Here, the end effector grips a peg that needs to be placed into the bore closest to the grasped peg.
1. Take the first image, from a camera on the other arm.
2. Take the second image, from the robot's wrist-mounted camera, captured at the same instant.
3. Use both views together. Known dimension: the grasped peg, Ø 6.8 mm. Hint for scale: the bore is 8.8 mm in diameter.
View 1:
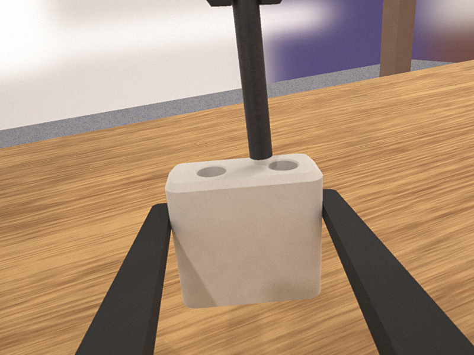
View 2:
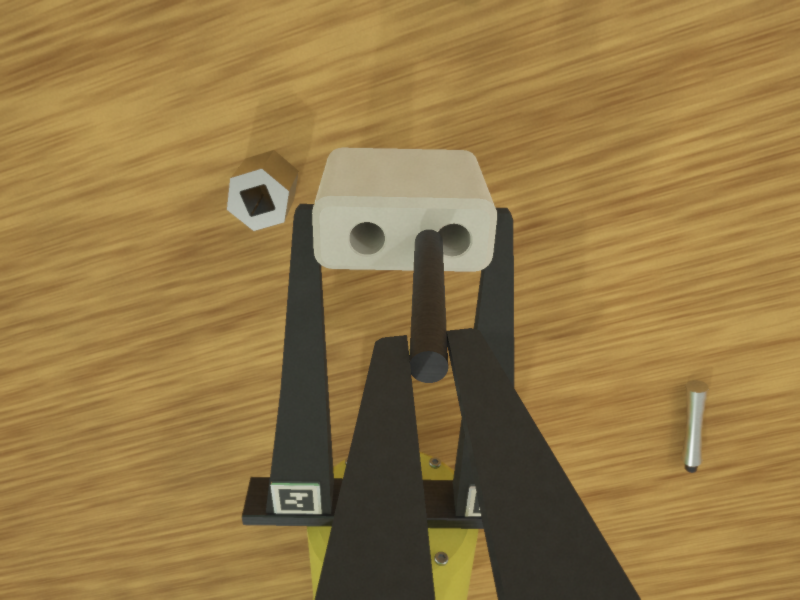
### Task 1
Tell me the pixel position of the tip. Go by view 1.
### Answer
(261, 155)

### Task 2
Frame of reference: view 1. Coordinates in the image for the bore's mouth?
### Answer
(282, 164)

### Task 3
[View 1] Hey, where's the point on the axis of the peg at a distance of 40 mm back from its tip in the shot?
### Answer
(246, 8)

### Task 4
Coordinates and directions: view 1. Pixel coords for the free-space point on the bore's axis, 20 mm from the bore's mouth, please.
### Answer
(281, 97)

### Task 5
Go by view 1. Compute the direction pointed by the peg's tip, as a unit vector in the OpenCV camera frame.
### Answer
[0.13, 0.91, 0.40]

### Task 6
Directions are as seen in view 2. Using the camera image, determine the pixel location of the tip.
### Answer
(428, 242)

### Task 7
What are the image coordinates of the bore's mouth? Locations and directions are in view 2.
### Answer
(453, 240)

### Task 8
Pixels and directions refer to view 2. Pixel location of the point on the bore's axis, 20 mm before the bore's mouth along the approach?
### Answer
(460, 278)

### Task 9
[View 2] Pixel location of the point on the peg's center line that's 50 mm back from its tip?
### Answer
(428, 363)

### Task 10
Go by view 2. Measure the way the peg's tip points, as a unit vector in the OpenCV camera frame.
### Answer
[0.05, -0.50, 0.86]

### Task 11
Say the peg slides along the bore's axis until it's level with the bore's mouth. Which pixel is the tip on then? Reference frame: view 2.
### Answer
(428, 237)

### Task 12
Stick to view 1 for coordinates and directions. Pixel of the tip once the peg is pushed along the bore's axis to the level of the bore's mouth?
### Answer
(261, 165)

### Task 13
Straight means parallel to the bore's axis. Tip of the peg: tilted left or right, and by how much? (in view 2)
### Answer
Right by 3°

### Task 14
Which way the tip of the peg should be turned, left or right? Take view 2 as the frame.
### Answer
It should be turned to the left.

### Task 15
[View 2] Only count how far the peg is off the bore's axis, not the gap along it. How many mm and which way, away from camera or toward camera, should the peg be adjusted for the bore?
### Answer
2 mm away from the camera.
